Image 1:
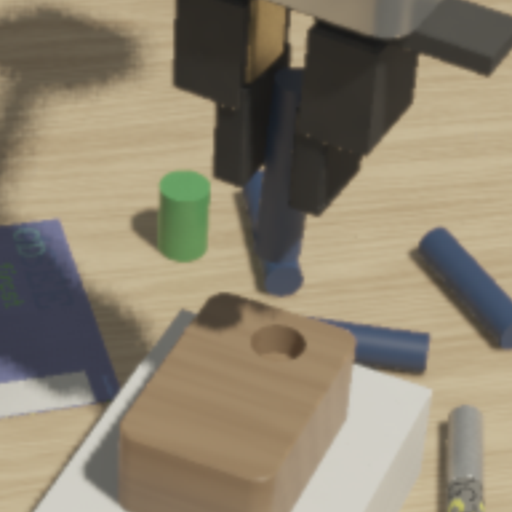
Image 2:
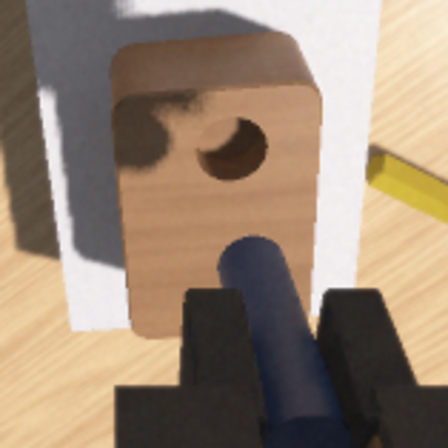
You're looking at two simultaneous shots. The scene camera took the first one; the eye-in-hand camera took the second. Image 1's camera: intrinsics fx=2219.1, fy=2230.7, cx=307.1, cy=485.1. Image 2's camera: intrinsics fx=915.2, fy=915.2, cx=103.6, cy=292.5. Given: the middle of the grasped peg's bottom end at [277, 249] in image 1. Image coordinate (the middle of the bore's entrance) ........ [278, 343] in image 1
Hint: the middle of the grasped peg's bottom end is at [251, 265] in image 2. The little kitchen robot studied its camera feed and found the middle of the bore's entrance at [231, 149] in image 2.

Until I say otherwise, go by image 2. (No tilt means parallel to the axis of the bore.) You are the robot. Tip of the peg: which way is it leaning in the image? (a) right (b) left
b
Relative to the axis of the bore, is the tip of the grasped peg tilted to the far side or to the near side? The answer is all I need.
Far side
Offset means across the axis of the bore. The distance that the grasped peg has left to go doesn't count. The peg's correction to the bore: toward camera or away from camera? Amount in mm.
Toward camera, 4.8 mm.
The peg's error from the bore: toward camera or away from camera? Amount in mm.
Away from camera, 4.8 mm.
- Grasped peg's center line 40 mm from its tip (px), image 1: [296, 110]
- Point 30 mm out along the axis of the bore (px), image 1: [285, 252]
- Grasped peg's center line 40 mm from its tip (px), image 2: [294, 410]
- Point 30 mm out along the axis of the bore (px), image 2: [250, 228]
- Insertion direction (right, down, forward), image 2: [0.00, -0.59, 0.80]
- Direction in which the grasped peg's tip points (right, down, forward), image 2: [-0.02, -0.53, 0.85]
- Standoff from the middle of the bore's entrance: 34.3 mm
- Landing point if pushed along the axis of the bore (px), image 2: [229, 171]
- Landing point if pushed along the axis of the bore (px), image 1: [269, 353]
